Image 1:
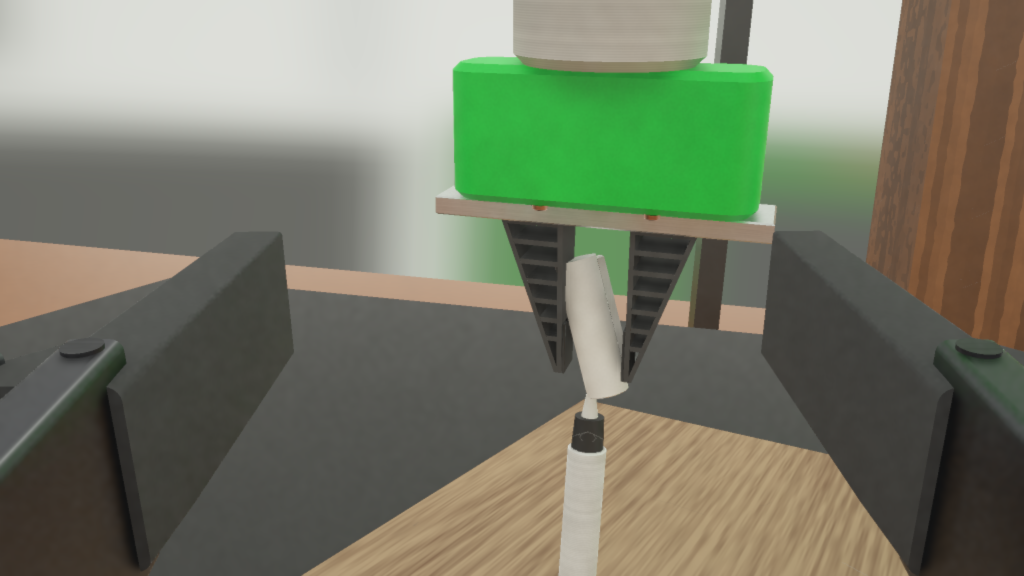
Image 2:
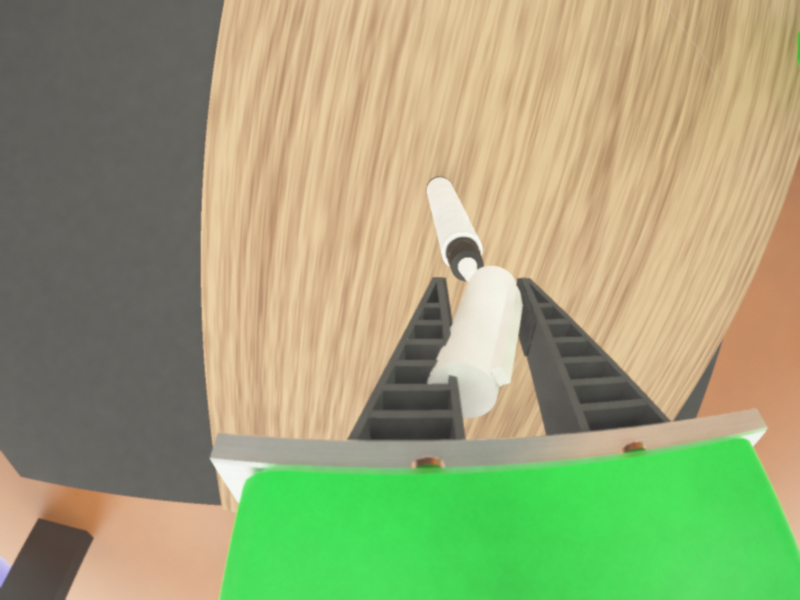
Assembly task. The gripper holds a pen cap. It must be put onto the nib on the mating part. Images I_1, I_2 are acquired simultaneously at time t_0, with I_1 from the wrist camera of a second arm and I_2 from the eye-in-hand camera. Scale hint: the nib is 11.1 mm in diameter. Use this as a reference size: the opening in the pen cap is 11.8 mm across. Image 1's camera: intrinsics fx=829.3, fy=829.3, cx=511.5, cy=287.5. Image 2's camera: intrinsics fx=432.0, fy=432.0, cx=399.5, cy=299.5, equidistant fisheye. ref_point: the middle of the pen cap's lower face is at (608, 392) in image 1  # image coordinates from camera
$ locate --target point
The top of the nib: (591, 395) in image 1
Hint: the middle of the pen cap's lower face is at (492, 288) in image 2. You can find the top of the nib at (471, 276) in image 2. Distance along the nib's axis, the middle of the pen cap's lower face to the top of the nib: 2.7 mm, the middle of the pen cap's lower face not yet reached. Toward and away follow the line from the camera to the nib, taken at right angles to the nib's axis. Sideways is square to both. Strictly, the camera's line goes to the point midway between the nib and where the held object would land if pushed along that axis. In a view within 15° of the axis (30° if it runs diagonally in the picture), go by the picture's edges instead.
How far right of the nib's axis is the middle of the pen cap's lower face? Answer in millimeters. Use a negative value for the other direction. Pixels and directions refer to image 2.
4.6

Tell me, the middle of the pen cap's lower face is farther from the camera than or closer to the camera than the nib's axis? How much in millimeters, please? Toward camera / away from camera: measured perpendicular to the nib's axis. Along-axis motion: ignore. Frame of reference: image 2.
Farther, 4.4 mm

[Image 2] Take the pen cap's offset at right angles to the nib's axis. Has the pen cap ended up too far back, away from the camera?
Yes

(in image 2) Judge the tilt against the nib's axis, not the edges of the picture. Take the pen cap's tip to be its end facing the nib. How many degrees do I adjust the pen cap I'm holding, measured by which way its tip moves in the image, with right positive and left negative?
-16.9°

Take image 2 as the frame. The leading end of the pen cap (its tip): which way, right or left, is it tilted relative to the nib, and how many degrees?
Right, 16.9°
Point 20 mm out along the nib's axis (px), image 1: (595, 337)
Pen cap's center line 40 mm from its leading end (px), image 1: (579, 275)
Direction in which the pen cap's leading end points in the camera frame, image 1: [0.25, 0.96, 0.11]
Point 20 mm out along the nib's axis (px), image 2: (483, 311)
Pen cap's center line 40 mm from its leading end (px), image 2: (467, 374)
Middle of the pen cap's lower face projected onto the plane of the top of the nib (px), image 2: (491, 283)
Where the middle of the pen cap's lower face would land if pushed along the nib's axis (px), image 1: (607, 399)

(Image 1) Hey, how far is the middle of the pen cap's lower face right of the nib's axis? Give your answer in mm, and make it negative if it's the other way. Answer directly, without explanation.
5.5

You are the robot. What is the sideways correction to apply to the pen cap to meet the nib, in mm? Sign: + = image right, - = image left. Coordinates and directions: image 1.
-5.5 mm

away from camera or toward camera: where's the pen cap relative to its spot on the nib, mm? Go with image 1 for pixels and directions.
toward camera, 3.2 mm
